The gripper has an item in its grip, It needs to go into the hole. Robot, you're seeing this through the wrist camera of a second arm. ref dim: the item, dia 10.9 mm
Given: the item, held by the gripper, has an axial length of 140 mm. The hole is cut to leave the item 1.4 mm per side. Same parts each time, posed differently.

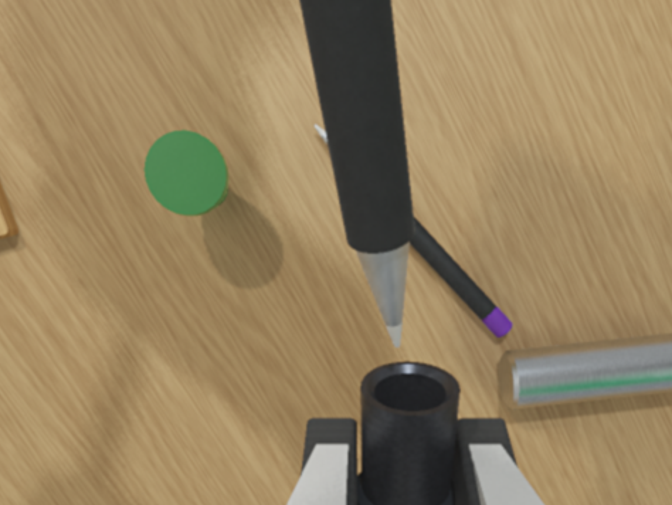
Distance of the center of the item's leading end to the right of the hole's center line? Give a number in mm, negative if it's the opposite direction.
-2.7
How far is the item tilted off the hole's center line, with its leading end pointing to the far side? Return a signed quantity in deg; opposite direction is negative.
12.5
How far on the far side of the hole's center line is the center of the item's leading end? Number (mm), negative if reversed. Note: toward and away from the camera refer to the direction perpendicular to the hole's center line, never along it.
1.6

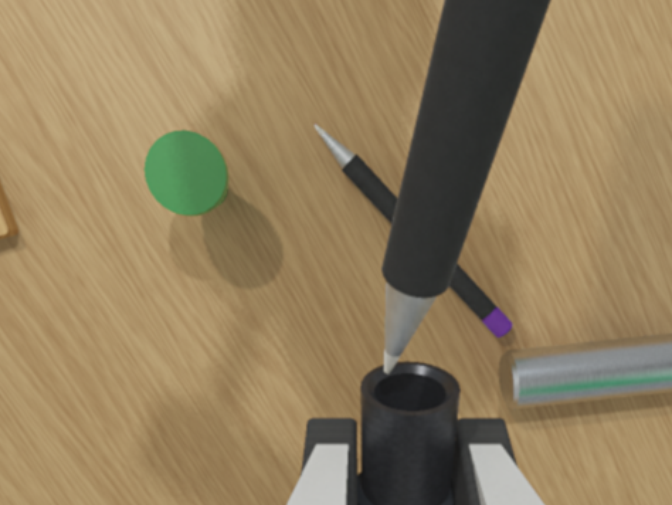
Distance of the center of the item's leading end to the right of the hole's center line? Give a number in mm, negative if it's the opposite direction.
-4.4
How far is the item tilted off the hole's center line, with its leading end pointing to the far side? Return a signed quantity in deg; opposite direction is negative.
17.0
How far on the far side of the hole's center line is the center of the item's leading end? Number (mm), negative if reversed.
-0.8

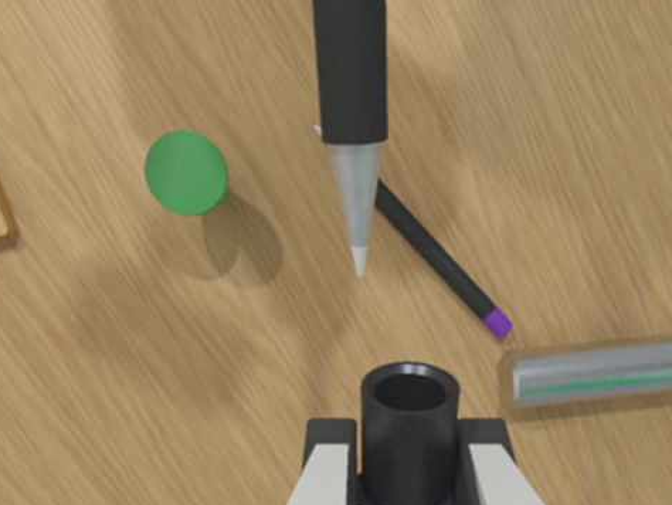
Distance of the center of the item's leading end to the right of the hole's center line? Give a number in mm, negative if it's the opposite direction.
-9.7
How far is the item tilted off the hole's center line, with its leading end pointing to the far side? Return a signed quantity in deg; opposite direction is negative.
-1.1
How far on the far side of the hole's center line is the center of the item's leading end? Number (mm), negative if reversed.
8.0

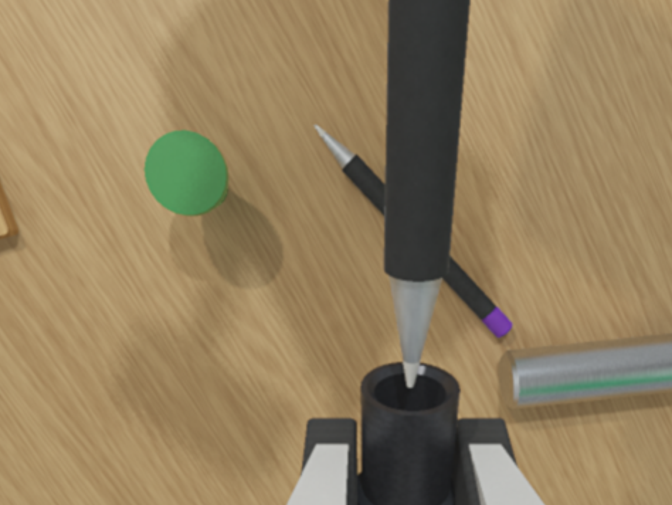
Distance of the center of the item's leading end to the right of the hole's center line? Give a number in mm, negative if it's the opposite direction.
0.0
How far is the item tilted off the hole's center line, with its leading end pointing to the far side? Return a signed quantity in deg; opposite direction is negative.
0.0
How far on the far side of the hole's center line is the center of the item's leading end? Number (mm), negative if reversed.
0.0

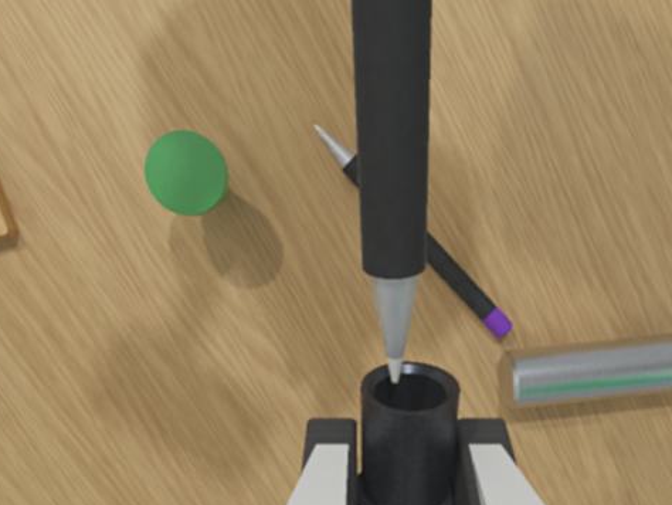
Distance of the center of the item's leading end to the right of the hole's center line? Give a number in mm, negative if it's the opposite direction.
-2.9
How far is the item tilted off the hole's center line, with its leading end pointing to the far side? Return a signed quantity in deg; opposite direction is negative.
1.2
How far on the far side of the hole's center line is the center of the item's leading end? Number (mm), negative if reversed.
1.5
